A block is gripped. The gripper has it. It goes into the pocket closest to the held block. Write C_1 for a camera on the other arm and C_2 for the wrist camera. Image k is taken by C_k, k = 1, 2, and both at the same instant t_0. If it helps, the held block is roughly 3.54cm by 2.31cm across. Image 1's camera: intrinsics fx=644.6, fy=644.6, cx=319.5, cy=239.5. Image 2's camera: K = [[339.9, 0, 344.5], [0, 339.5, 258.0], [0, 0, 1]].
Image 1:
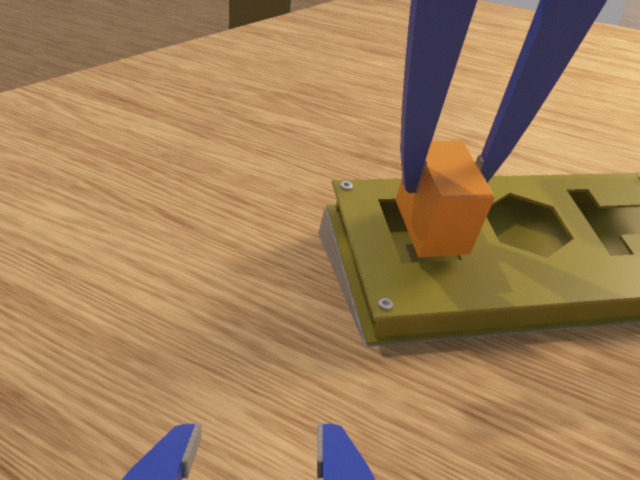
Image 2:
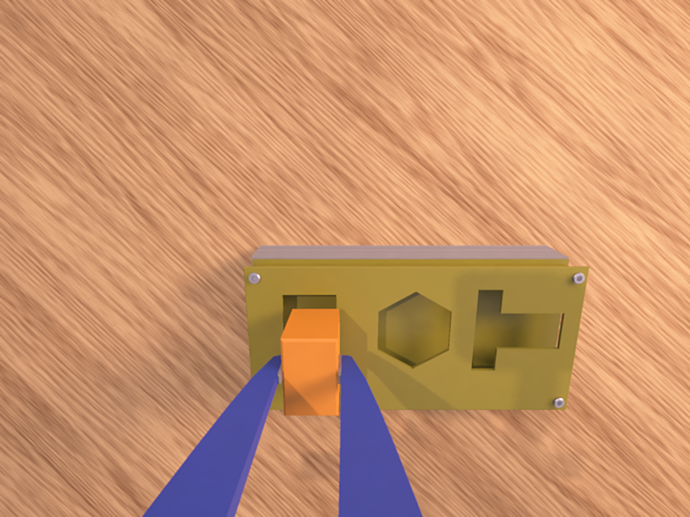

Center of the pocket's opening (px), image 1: (418, 228)
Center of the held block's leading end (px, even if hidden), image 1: (431, 227)
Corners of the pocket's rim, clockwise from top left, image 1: (377, 199), (433, 197), (462, 259), (401, 263)
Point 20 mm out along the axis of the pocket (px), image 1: (429, 194)
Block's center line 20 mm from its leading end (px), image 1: (443, 193)
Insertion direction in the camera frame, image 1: [-0.13, 0.70, 0.71]
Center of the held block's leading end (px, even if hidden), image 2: (316, 341)
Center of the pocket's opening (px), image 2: (310, 331)
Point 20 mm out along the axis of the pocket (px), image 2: (305, 350)
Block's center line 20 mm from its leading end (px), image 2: (313, 361)
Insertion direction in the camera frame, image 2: [0.00, -0.22, 0.97]
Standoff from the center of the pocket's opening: 3.8 mm
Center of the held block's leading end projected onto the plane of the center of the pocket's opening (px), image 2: (317, 337)
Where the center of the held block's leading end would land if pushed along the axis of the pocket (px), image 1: (428, 233)

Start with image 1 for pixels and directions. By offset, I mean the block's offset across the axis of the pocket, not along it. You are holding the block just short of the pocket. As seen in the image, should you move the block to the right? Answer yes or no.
No

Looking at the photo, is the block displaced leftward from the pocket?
No

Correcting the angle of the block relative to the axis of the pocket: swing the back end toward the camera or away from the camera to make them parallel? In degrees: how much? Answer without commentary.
0 degrees

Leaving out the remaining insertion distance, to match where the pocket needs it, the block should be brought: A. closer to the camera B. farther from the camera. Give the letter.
B

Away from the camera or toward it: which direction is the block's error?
Toward the camera.
